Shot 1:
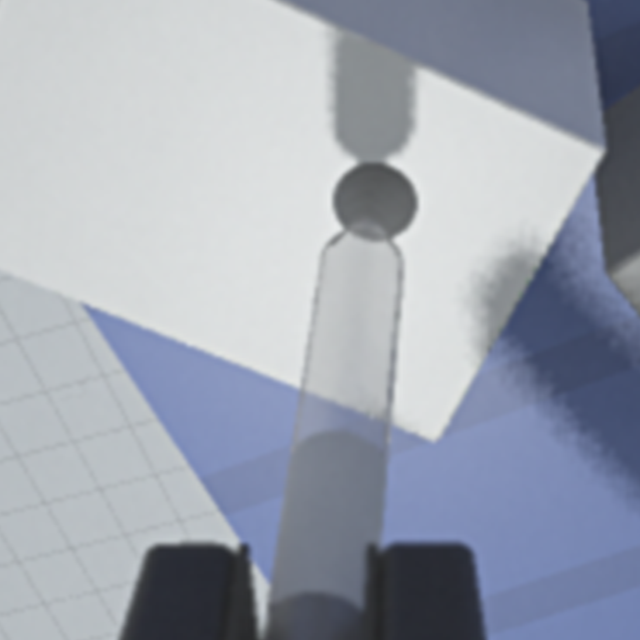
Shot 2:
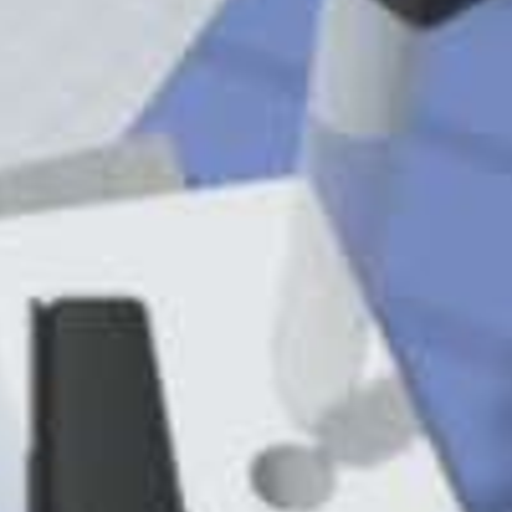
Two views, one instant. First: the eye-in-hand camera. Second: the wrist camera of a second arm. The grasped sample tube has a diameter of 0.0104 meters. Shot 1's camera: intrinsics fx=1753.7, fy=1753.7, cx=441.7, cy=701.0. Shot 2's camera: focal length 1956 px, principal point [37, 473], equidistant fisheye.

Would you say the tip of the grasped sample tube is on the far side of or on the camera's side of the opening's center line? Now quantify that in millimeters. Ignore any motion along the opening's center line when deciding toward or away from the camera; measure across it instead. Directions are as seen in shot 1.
Camera's side, 1.1 mm

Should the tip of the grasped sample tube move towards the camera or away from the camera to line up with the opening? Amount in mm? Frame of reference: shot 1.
Away, 1.1 mm

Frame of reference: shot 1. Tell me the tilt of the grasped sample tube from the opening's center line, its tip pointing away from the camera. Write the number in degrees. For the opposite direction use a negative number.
0

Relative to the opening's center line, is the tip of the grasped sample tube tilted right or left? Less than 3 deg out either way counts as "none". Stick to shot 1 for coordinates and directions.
none

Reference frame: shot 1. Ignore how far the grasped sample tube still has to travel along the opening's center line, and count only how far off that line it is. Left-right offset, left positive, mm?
0.8 mm

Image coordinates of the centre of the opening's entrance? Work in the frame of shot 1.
[375, 202]

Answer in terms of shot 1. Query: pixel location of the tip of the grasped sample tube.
[366, 227]

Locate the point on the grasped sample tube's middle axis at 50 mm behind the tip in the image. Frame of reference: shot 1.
[338, 467]

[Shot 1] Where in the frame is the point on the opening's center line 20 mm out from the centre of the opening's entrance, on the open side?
[369, 282]

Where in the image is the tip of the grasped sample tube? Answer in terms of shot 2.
[305, 425]

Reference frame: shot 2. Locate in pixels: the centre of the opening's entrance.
[293, 477]

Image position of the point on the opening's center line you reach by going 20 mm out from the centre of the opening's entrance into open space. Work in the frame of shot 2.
[315, 372]

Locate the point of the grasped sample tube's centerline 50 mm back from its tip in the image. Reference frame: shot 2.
[358, 110]

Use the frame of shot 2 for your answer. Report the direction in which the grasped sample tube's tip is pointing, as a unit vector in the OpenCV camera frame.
[-0.01, 0.62, 0.78]

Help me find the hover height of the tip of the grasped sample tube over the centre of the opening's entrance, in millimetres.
8.6 mm

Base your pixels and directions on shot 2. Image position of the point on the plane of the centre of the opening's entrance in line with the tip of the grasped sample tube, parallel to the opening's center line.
[295, 469]

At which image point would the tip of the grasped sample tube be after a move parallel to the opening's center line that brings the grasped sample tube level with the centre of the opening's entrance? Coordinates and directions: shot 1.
[369, 194]

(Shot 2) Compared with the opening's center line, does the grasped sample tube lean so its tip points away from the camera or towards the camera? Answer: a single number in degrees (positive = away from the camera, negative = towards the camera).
0
